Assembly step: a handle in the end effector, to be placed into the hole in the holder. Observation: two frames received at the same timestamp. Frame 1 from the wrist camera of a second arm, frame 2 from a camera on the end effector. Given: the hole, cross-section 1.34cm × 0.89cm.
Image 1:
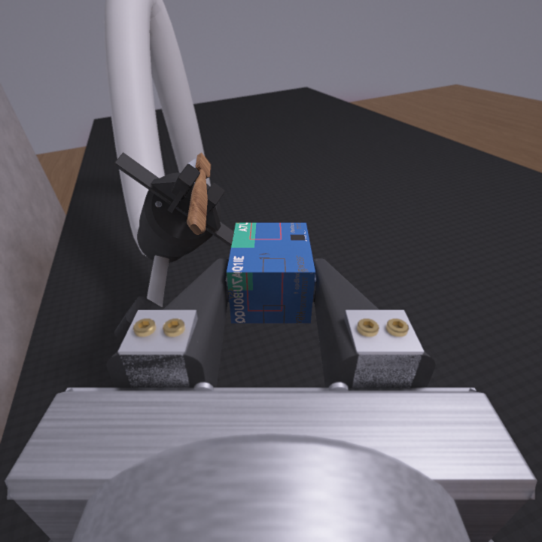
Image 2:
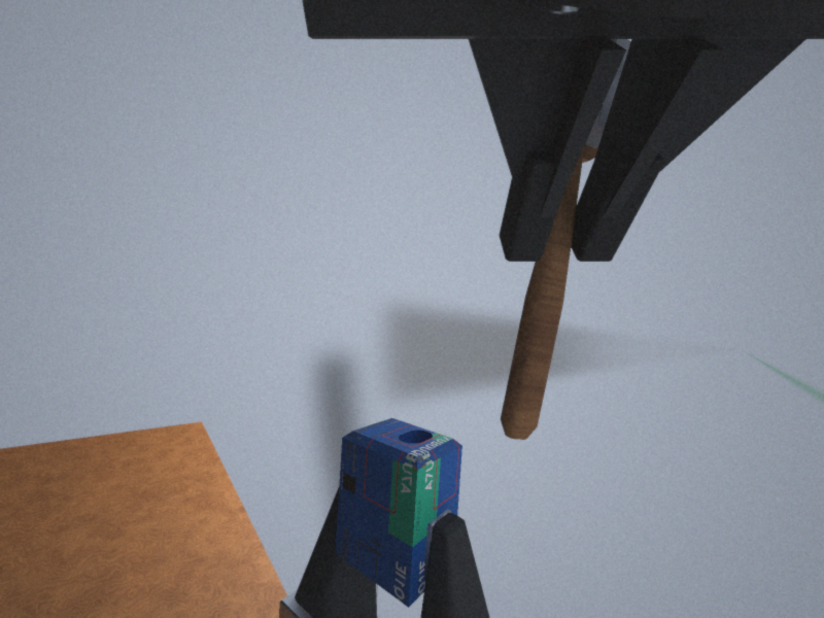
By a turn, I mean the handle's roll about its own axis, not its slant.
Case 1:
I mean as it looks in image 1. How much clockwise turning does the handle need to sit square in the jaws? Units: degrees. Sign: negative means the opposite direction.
-21
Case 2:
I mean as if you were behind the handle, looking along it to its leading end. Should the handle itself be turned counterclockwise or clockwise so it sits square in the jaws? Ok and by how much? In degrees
21° clockwise
